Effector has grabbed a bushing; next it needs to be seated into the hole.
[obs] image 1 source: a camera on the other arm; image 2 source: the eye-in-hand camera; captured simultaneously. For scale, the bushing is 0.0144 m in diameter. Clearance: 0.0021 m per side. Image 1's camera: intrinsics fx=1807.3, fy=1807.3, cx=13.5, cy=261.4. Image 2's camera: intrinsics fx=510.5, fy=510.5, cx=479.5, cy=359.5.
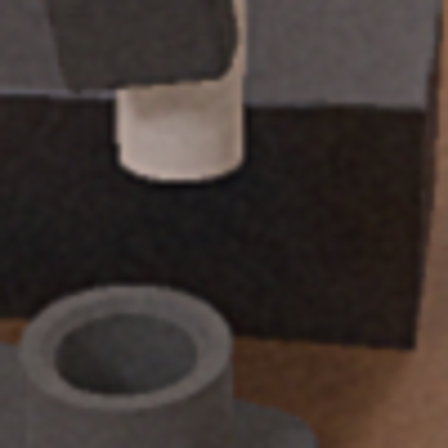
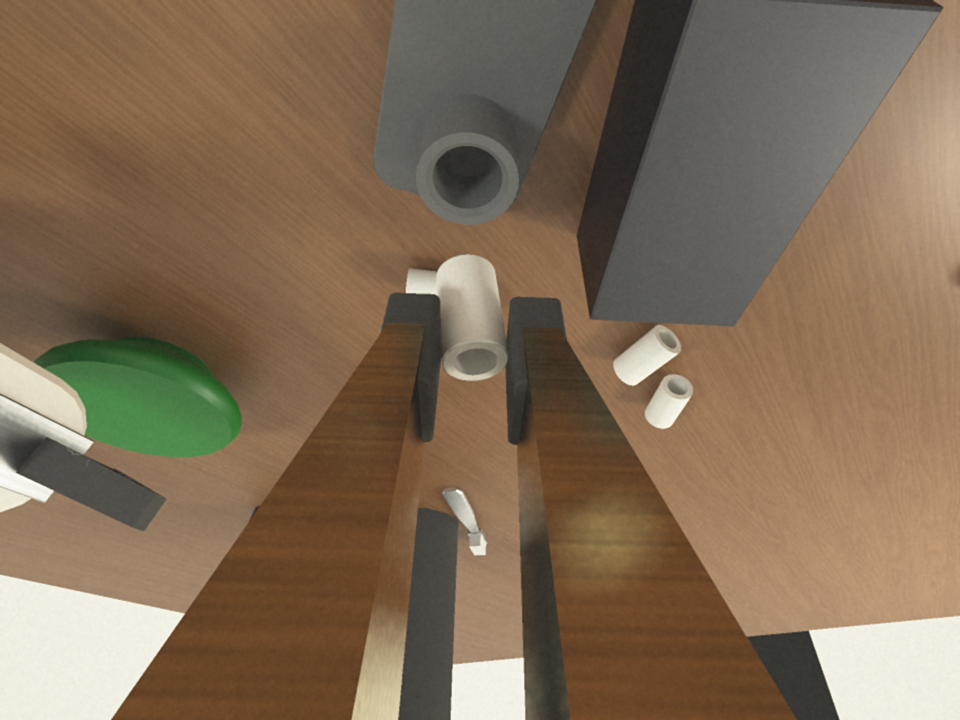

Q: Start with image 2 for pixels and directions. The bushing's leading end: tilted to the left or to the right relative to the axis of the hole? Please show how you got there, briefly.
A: Leading end at x=466, y=277
20 mm back along its center line: x=473, y=340
If it were straight, that would be at x=462, y=339
The difference has a component of 10.5 px to the right
At about 4.56 px/mm, that's 10.5 / 4.56 = 2.3 mm
Its tail end leans asin(2.3 / 20) = 7° that way, so its leading end points to the left
So: Left
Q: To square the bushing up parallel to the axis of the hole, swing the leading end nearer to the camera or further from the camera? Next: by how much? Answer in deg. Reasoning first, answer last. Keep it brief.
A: Leading end at x=466, y=277
20 mm back along its center line: x=473, y=340
If it were straight, that would be at x=462, y=339
The difference has a component of 1.1 px further from the camera
At about 2.97 px/mm, that's 1.1 / 2.97 = 0.4 mm
Its tail end leans asin(0.4 / 20) = 1° that way, so its leading end points nearer to the camera
So: Further, 1°
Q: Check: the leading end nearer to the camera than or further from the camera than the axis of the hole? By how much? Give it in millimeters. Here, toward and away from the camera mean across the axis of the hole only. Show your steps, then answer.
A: Image 2: leading end at x=466, y=277, hole at x=467, y=182
Image 1: leading end at x=180, y=155, hole at x=124, y=344
Let g be the gap along the axis, d the offset away from image 2's camera, and s the offset to the right in image 2
s ≈ 0.9 mm
In image 2 it looks 21.8 mm out along the axis: 0.54 g + 0.84 d - 0.01 s = 21.8
In image 1 it looks 22.1 mm out along the axis: 0.81 g - 0.15 d + 0.56 s = 22.1
Solving: g = 28.1 mm, d = 7.9 mm
So: Further, 7.9 mm
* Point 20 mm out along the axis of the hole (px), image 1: x=116, y=211
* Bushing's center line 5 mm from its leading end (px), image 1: x=180, y=116
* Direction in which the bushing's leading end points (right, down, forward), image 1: [0.04, 0.89, 0.45]
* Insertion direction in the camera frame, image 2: [0.02, -0.78, 0.62]
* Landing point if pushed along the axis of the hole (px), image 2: x=469, y=208
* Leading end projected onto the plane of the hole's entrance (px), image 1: x=188, y=346
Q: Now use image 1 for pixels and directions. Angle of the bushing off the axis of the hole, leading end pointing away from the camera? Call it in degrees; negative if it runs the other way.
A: -6
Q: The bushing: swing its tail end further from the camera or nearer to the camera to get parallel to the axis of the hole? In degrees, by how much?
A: Nearer, 6°
